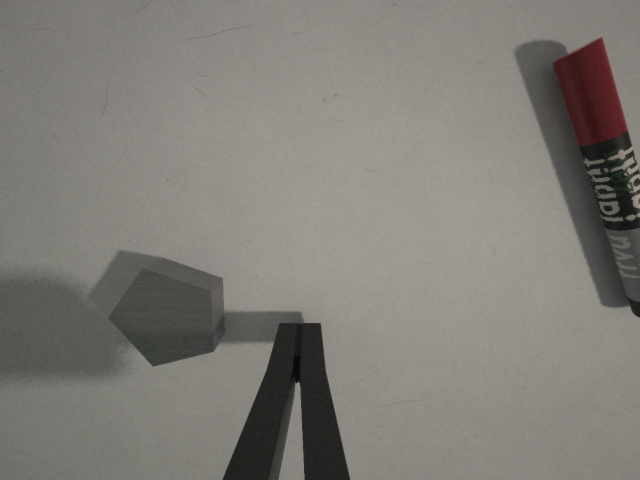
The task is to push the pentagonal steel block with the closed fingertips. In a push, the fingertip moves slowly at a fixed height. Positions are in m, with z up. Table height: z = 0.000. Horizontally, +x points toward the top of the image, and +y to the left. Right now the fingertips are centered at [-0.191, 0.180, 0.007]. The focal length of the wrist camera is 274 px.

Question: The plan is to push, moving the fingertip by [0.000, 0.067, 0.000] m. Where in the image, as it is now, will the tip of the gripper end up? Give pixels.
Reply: [177, 336]

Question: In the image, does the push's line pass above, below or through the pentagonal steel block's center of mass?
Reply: Below it

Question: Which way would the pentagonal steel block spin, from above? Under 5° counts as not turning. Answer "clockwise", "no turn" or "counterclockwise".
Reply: clockwise

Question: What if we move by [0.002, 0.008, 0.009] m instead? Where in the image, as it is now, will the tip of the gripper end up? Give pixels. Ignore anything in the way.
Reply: [283, 342]
